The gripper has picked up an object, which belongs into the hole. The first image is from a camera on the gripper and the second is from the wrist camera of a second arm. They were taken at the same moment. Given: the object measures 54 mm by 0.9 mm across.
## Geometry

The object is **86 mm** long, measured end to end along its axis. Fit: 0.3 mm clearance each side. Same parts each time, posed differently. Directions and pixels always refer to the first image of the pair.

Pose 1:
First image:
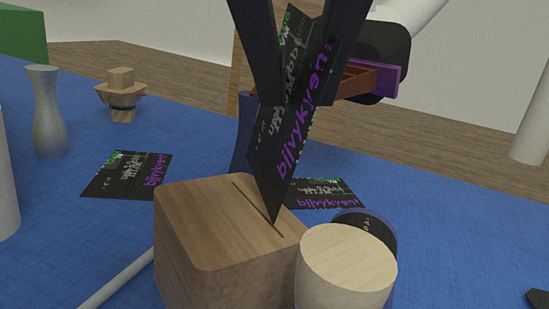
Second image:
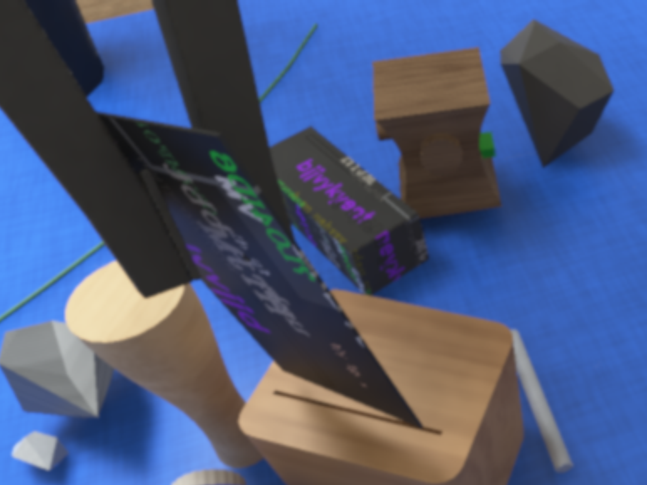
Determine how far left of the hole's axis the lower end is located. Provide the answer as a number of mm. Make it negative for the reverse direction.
-0.2
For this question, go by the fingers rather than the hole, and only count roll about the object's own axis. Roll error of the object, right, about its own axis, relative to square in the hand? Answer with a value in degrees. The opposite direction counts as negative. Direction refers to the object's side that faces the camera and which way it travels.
20
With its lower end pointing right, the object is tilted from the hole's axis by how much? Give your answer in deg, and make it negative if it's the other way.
-7
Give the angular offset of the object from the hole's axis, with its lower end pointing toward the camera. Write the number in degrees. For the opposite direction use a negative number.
-8
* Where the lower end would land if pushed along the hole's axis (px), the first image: [255, 204]
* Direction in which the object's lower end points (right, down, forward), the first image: [-0.29, 0.82, 0.50]

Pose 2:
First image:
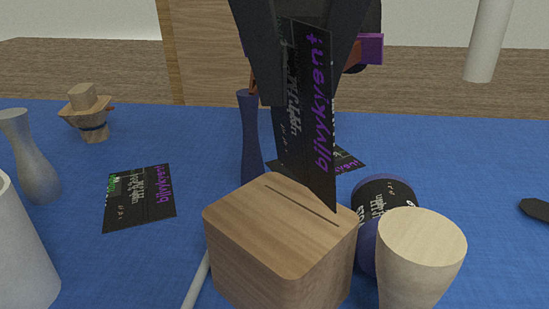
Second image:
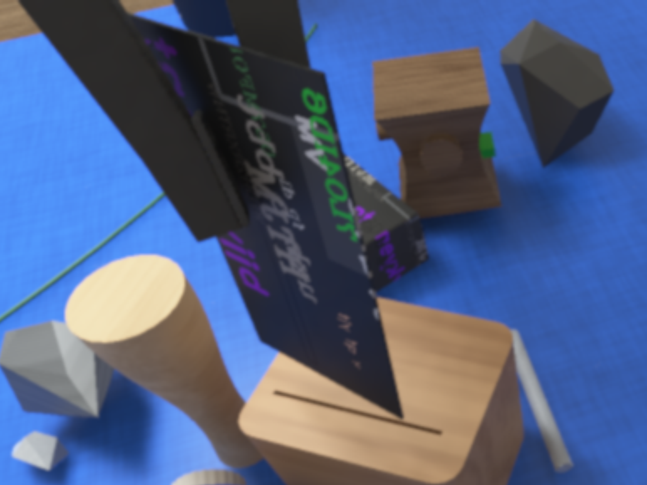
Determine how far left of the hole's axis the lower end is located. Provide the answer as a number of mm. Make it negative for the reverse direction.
-2.7
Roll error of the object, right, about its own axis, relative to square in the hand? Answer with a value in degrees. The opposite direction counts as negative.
32
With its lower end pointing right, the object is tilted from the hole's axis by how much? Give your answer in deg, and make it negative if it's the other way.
6
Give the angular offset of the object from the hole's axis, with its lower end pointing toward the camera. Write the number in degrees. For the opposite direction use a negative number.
-7
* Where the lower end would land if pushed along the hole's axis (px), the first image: [303, 206]
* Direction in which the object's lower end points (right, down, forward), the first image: [0.10, 0.80, 0.59]

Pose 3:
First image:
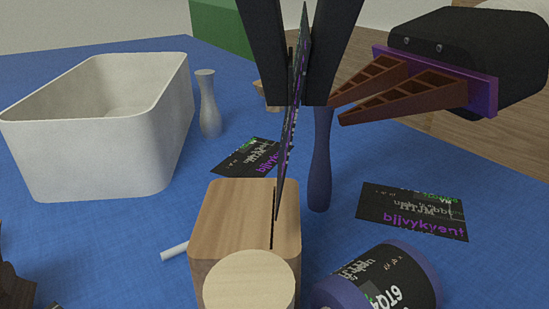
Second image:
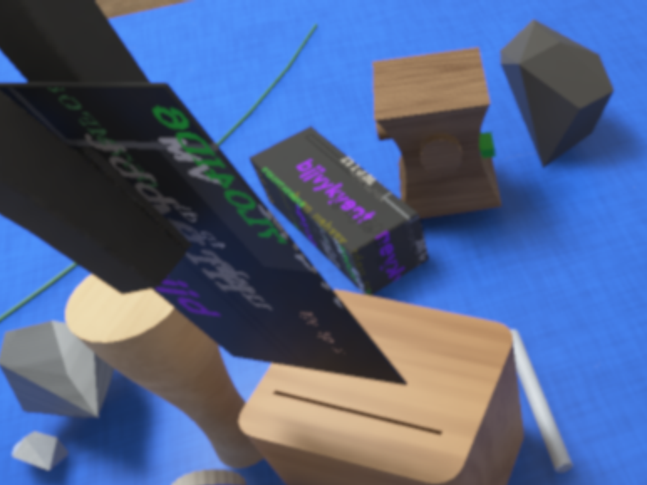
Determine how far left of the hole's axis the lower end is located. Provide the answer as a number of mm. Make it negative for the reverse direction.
-2.9
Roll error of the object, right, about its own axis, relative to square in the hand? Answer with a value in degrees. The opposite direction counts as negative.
-1
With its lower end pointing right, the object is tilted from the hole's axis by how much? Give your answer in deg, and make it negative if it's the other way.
-8
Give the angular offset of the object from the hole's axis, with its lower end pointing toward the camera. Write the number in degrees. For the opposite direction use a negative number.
-8
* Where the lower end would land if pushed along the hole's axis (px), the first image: [278, 217]
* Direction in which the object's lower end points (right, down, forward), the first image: [-0.15, 0.79, 0.60]

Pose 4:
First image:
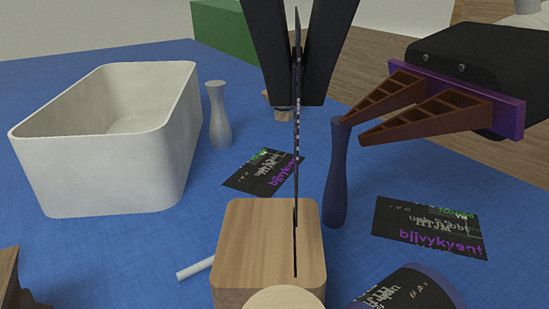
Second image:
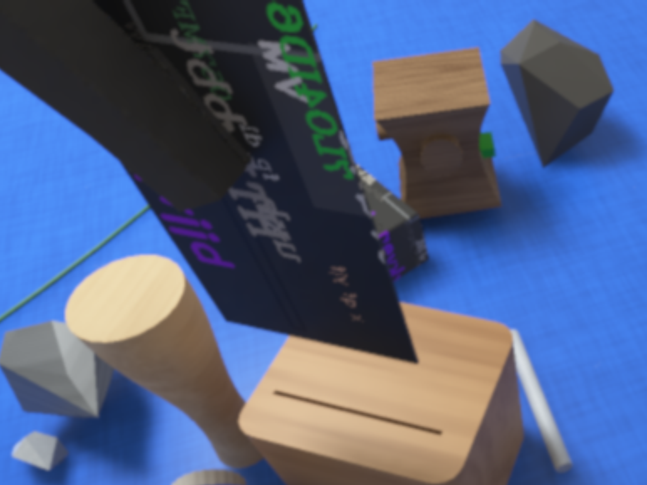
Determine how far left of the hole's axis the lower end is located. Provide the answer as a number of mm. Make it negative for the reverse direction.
0.0
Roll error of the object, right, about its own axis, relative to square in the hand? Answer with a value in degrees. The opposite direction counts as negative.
0
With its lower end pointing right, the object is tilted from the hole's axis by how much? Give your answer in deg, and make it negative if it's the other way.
0
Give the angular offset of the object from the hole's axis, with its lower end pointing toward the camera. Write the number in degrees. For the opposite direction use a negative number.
0
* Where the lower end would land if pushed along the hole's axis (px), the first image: [294, 237]
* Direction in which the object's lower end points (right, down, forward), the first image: [0.00, 0.87, 0.49]
